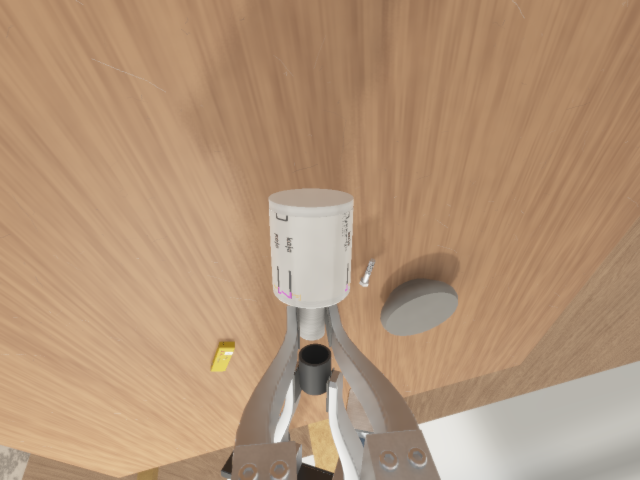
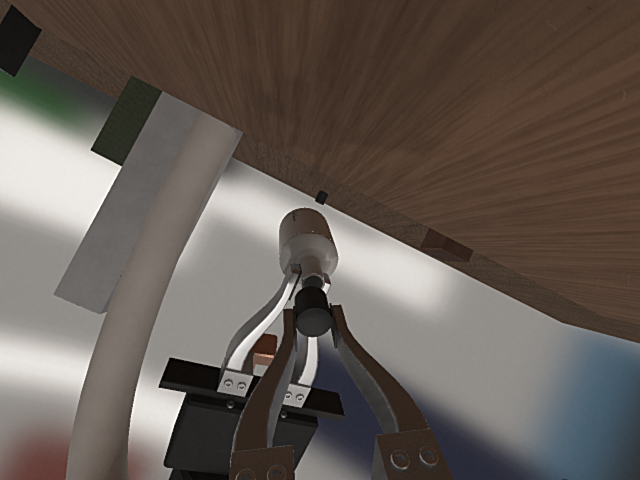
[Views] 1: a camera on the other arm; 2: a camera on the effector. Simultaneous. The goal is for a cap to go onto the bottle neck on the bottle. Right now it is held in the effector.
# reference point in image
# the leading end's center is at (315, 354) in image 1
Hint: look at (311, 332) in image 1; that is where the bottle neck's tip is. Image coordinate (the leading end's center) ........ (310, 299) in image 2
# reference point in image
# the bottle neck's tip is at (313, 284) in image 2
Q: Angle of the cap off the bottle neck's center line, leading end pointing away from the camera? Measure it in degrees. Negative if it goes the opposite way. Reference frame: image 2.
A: 2
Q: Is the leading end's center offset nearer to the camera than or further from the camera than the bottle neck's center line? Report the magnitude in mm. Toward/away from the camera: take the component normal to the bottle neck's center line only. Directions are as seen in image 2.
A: 2 mm further
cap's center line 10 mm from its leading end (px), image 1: (315, 369)
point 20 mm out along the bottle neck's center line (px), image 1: (311, 364)
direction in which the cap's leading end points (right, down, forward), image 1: [-0.01, -0.93, -0.37]
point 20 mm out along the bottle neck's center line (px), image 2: (317, 306)
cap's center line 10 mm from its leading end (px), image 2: (312, 311)
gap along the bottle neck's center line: 11 mm
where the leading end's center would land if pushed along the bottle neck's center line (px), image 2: (308, 287)
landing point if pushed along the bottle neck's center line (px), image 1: (315, 335)
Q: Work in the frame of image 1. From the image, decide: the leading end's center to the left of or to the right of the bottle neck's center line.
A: right
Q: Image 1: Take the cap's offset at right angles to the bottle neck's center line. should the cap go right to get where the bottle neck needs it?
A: no
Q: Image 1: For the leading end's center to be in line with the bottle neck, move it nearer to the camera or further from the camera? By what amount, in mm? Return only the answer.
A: 3 mm further
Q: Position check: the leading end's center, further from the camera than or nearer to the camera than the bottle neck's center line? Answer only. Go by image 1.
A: nearer
